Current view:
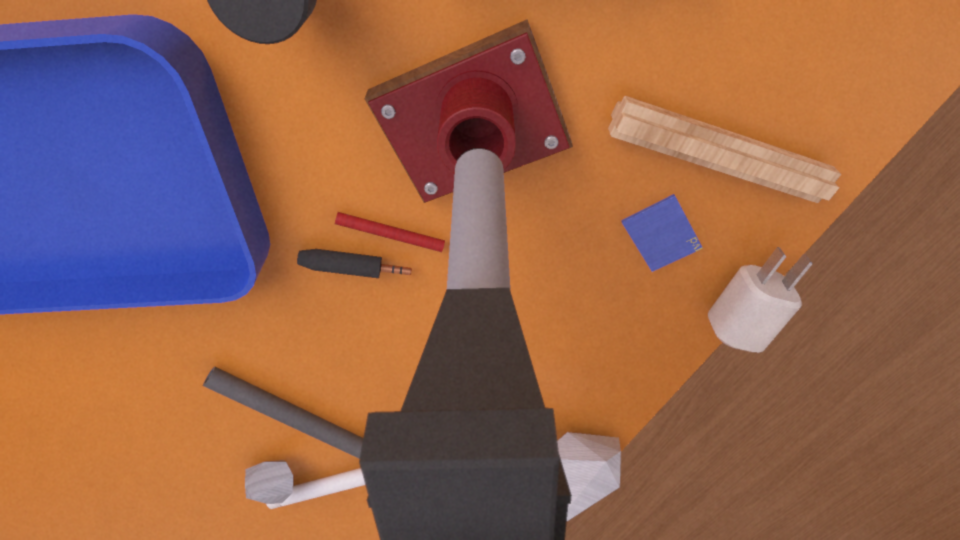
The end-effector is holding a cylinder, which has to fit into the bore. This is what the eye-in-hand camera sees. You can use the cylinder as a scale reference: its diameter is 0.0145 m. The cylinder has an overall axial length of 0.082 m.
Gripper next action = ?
It's lined up and straight, so guide it straight in.
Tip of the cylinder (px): (479, 171)
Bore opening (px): (476, 145)
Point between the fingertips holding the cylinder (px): (479, 327)
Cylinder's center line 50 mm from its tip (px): (478, 275)
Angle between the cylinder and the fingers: 0.1°
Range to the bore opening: 19.7 cm
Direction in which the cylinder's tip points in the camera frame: [0.00, -0.62, 0.79]
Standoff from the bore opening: 16.5 mm
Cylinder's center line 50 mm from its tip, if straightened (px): (478, 275)
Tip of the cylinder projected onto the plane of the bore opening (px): (479, 145)
